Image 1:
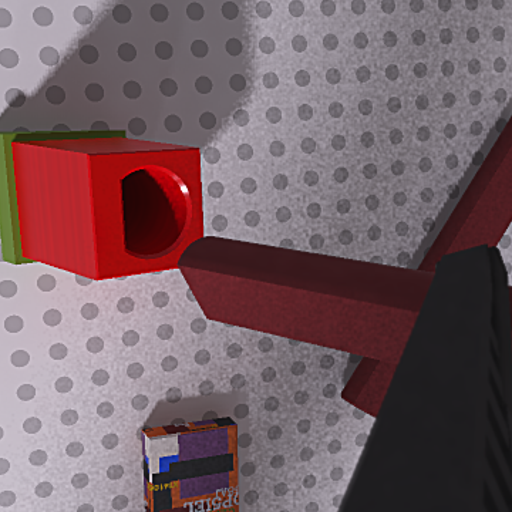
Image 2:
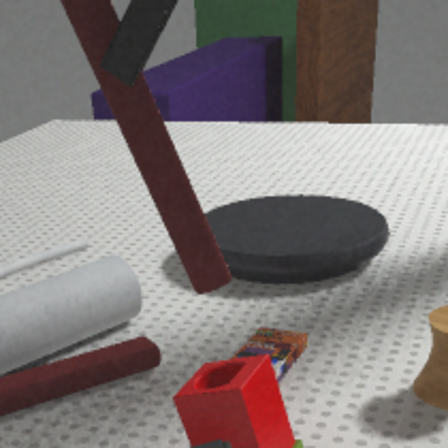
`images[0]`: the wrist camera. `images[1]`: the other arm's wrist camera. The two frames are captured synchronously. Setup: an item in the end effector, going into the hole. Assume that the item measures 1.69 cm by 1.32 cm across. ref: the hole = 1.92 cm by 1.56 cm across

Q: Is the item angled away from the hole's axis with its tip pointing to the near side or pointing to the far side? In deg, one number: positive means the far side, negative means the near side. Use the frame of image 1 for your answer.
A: -7
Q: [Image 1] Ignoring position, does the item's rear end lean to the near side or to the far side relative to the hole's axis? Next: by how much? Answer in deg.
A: far side, 7°
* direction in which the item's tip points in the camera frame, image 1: [-0.81, -0.16, 0.56]
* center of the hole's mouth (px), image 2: (221, 375)
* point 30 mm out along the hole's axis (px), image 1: (228, 229)
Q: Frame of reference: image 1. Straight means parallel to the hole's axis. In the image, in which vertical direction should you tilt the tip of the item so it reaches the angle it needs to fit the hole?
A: Up
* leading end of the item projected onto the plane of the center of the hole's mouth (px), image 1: (131, 256)
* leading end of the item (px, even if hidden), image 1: (205, 277)
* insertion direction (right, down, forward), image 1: [-0.73, -0.19, 0.65]
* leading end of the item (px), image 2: (218, 283)
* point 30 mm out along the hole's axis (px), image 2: (193, 294)
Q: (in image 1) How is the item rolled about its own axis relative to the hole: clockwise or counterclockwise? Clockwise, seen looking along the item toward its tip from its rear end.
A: counterclockwise
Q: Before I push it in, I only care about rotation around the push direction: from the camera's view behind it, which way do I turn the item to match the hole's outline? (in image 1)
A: Clockwise
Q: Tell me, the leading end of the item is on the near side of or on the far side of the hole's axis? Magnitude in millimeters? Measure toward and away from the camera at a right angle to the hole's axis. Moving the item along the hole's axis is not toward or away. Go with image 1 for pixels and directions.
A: near side, 2.0 mm
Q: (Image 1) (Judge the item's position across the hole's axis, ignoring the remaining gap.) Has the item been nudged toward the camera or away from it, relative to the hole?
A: Toward it
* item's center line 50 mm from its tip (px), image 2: (152, 135)
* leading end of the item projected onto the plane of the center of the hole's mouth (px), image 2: (243, 361)
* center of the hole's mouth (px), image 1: (150, 212)
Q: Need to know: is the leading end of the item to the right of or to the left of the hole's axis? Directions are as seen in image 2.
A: right
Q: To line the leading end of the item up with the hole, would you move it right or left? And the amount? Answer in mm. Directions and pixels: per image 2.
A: left, 9.2 mm
